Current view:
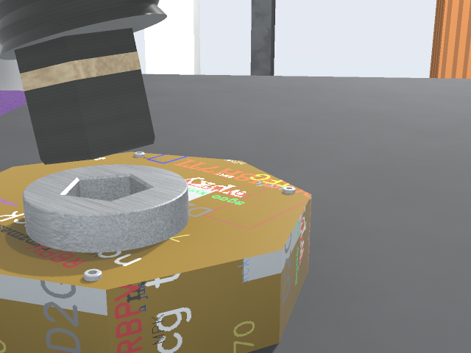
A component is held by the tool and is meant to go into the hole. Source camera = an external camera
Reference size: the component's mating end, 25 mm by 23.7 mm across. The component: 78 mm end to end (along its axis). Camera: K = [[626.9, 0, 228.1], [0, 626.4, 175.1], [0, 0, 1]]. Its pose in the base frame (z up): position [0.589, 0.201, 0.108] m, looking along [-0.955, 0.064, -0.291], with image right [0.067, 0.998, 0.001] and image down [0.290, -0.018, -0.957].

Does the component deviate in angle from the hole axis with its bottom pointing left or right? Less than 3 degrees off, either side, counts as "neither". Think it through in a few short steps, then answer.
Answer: Bottom at (101, 152)
30 mm back along its center line: (71, 15)
If it were straight, that would be at (93, 12)
The difference has a component of 22.8 px left
At about 4.86 px/mm, that's 22.8 / 4.86 = 4.7 mm
Its back end leans asin(4.7 / 30) = 9° that way, so its bottom points right
Answer: Right
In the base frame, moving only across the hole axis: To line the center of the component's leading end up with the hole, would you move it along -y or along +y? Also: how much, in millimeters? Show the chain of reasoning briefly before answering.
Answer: Move right ≈ 0.8 mm, along [-0.14, 0.99, 0.00]
Move farther from the camera ≈ 64.9 mm, along [-0.99, -0.14, 0.00]
y: 0.8 × 0.99 + 64.9 × -0.14 = -8.3 mm
Answer: -y, 8.3 mm
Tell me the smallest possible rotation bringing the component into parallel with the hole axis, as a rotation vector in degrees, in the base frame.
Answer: [-10, 8, 0]
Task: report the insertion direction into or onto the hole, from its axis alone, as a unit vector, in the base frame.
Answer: [0.00, 0.00, -1.00]
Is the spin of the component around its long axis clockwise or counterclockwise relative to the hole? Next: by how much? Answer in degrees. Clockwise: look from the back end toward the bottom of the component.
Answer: Clockwise, 11 degrees
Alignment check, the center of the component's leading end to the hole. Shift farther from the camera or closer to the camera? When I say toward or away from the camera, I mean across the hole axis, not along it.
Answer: Farther
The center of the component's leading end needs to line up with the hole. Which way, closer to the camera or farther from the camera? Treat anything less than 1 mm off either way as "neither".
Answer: Farther
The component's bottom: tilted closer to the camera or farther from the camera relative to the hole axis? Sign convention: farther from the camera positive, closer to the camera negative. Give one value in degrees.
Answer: -10
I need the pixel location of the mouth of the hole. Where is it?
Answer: (107, 186)
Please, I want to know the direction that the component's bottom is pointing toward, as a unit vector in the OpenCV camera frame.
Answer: [0.18, 0.97, 0.16]
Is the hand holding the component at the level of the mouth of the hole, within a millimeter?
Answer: No
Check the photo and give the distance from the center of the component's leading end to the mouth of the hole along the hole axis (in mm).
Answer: 28.5 mm
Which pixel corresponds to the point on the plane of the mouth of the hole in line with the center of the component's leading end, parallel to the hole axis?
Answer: (108, 269)
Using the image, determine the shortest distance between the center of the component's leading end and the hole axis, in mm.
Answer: 64.9 mm
